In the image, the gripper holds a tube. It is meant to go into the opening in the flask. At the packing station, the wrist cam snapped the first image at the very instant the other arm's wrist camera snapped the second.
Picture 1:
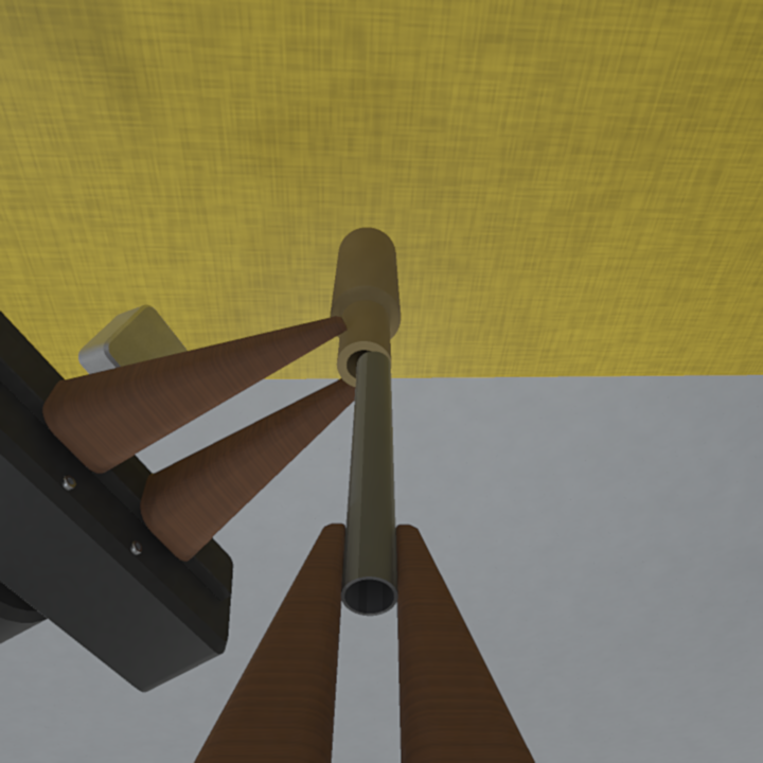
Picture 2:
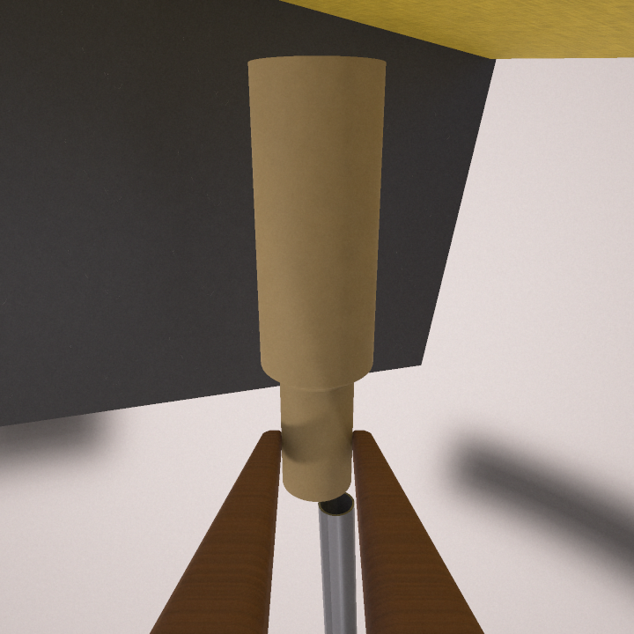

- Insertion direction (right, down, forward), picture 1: [-0.01, -0.54, 0.84]
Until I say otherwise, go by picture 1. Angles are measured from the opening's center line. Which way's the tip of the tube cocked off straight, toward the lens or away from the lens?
Away
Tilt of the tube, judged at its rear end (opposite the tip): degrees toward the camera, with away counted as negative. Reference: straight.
2°
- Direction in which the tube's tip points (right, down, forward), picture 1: [0.00, -0.50, 0.87]
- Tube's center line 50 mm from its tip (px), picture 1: (372, 467)
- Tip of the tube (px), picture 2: (336, 502)
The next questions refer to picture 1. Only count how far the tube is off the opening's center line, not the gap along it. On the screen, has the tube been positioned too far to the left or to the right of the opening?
It has been positioned too far to the right.
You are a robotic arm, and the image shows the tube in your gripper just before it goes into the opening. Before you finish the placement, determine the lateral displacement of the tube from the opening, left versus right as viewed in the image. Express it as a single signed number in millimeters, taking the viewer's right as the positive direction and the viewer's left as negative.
+3.1 mm
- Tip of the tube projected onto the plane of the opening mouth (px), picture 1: (374, 344)
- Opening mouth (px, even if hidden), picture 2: (317, 478)
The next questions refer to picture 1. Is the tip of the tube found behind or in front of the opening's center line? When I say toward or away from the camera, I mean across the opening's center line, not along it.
In front
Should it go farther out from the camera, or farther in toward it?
Farther out from the camera, 8.0 mm.
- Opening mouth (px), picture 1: (364, 365)
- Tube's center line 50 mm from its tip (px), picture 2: (340, 626)
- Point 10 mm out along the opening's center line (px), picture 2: (317, 508)
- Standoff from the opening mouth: 13.8 mm
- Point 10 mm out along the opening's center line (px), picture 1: (363, 381)
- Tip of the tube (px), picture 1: (374, 366)
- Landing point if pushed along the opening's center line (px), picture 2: (336, 462)
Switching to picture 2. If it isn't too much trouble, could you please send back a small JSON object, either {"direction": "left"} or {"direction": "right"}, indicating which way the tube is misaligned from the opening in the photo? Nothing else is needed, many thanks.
{"direction": "right"}
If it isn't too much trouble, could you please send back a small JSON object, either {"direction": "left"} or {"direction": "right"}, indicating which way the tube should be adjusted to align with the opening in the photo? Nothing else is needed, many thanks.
{"direction": "left"}
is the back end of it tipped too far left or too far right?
right
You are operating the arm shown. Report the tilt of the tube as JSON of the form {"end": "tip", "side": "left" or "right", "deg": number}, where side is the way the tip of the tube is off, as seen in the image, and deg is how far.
{"end": "tip", "side": "left", "deg": 2}
